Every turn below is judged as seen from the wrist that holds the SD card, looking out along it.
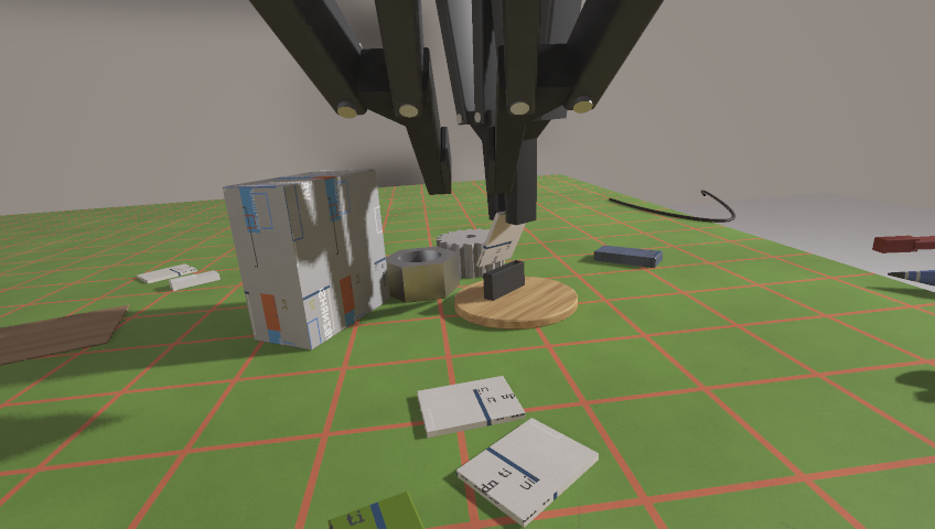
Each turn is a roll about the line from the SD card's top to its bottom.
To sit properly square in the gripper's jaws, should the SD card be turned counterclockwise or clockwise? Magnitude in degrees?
Clockwise, 7 degrees
